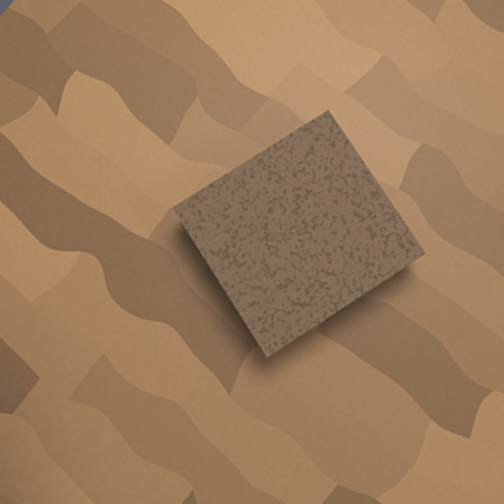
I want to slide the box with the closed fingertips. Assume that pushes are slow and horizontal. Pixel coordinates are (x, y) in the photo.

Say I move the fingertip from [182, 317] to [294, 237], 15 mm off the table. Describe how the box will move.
It slides along with almost no turn.
